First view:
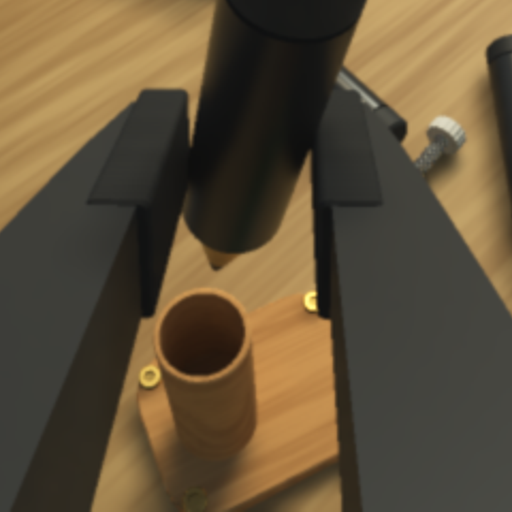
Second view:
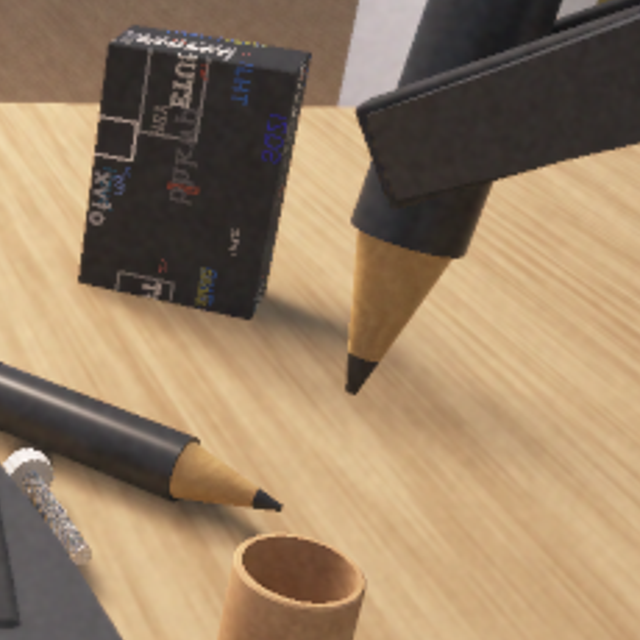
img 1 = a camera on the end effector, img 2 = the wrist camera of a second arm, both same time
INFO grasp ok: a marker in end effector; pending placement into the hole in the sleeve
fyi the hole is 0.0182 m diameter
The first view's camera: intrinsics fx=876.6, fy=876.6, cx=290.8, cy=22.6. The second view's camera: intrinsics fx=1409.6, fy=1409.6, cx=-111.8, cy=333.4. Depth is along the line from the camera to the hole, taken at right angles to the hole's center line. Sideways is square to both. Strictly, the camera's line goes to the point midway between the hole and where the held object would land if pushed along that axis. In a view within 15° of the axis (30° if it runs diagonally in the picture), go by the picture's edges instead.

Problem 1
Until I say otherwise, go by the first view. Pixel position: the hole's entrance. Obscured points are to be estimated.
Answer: (202, 333)

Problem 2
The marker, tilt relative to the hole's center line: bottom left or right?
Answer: left

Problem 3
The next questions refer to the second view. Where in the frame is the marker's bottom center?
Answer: (350, 392)

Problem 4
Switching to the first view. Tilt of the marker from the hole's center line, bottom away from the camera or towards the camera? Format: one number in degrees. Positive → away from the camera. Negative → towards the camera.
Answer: 6

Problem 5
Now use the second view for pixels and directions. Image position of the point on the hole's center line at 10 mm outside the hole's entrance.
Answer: (311, 516)

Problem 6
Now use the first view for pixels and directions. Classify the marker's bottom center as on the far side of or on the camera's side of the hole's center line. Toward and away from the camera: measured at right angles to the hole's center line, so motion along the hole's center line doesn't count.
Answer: camera's side

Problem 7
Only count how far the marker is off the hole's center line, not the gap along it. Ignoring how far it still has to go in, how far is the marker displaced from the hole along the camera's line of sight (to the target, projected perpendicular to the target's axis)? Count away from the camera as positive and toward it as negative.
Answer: -1.4 mm

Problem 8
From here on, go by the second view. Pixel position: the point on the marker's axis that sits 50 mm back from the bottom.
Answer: (467, 72)

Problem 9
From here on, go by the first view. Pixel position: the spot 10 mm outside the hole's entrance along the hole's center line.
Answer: (198, 312)

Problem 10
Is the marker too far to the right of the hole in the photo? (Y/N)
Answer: Y

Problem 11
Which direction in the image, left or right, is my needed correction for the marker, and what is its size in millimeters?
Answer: Left, 4.6 mm

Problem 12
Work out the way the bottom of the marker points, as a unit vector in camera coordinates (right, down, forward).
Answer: [-0.18, 0.61, 0.77]

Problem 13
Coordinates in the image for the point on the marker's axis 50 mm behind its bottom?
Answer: (255, 125)

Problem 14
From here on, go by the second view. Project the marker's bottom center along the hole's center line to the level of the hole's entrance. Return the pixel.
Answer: (313, 556)

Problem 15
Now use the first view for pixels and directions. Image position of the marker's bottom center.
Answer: (215, 267)

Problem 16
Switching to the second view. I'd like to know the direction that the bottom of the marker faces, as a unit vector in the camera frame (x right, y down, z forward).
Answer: [-0.22, 0.92, 0.34]

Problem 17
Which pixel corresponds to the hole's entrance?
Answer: (299, 568)

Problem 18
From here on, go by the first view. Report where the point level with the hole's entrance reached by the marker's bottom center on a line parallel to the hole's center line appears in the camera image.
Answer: (224, 335)

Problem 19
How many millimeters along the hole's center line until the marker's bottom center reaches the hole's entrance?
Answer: 30.3 mm
